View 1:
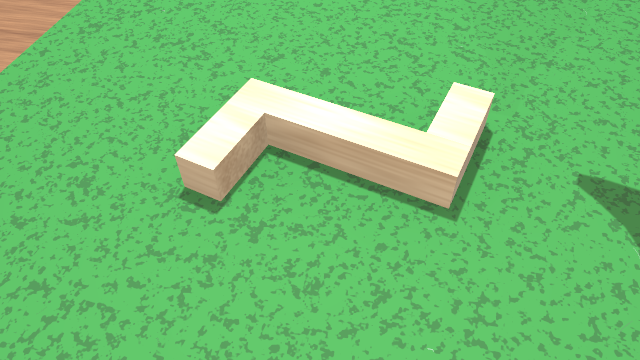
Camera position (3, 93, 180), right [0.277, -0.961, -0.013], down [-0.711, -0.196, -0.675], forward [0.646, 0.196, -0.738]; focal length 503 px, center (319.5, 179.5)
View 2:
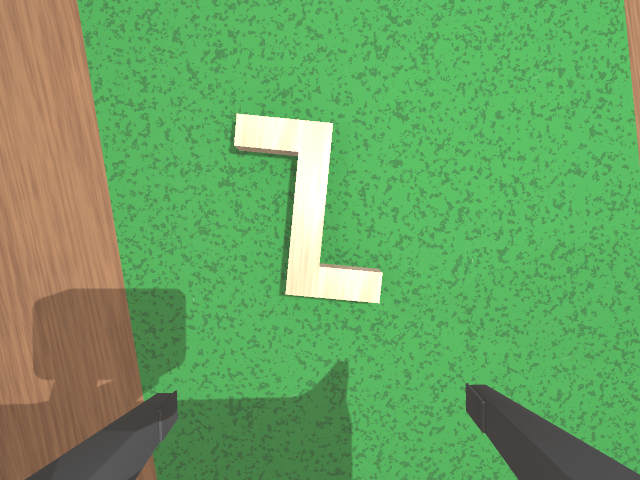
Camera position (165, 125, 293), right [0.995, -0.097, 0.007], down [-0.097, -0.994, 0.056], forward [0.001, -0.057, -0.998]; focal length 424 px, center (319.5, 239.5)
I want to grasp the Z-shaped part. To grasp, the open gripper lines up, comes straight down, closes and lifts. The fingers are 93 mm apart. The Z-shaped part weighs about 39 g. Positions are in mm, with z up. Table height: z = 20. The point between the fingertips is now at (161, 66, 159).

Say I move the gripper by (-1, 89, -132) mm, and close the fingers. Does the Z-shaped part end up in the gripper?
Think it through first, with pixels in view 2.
Open fingertips: (228, 171) and (378, 167)
Their height above the table: 7 mm
Way in: clear.
The fingers overlap it by 12 mm from their tips.
Width at the pads: 19 mm
Once gripped, the pads press on it head-on.
Weight: about 39 g
Center of mass: (309, 209), 25 mm horizontally from the middle of where it's gripped
The pads can hold that.
Answer: Yes.
